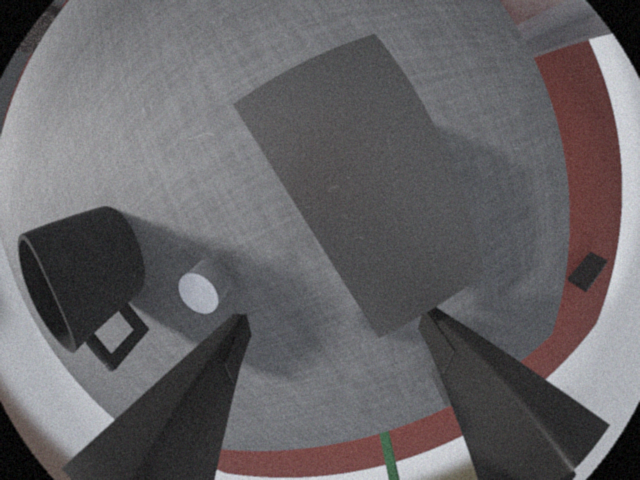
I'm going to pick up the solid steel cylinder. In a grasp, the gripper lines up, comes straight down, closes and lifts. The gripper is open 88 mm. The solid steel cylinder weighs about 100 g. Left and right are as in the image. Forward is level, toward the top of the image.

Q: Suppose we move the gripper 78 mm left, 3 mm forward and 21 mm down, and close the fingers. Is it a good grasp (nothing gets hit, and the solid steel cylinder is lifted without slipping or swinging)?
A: Yes

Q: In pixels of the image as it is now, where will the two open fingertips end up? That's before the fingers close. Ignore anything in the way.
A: (154, 289) and (274, 296)
